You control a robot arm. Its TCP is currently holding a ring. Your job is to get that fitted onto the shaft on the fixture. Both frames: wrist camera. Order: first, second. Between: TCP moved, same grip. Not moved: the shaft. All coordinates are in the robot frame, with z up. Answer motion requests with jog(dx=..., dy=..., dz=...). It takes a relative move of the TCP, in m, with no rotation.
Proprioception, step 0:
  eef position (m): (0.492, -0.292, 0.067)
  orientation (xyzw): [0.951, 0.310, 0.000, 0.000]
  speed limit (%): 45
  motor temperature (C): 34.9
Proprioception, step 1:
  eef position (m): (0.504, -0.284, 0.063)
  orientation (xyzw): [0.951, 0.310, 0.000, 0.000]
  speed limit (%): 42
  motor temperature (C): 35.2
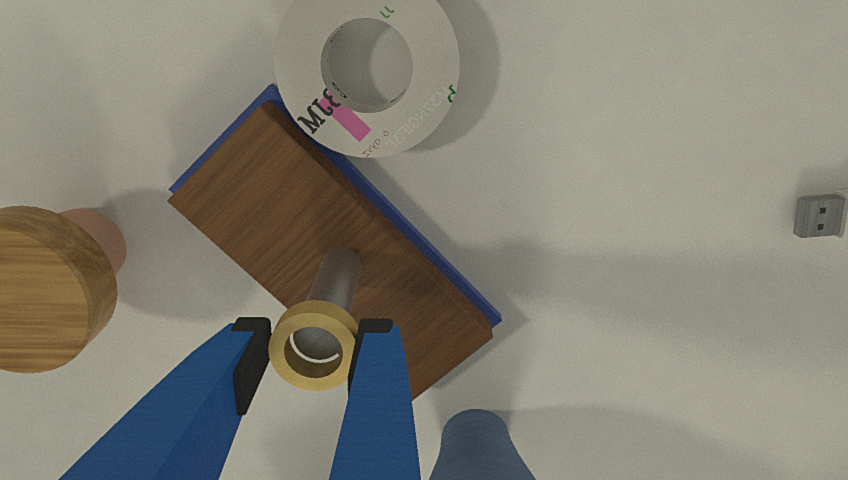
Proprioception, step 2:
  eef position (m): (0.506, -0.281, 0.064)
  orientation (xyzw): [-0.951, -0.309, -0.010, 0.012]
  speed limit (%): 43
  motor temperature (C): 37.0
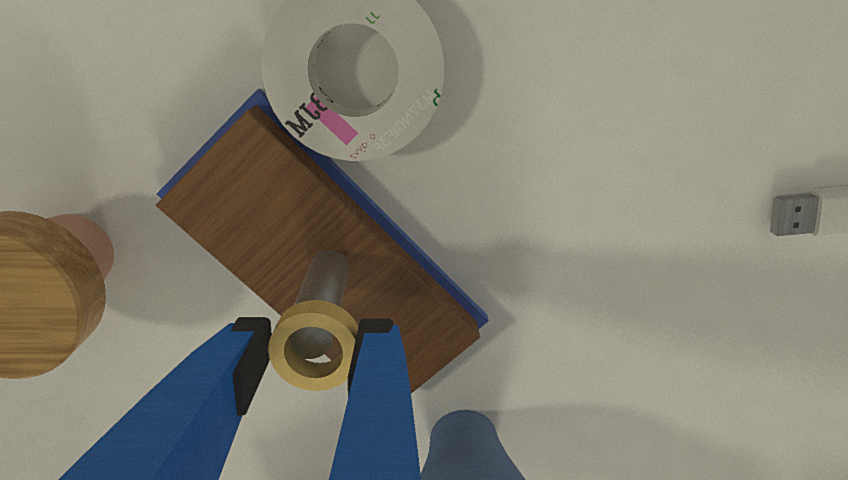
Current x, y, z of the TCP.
(0.506, -0.281, 0.064)

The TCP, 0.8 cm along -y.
jog(dx=0.000, dy=-0.008, dz=0.000)
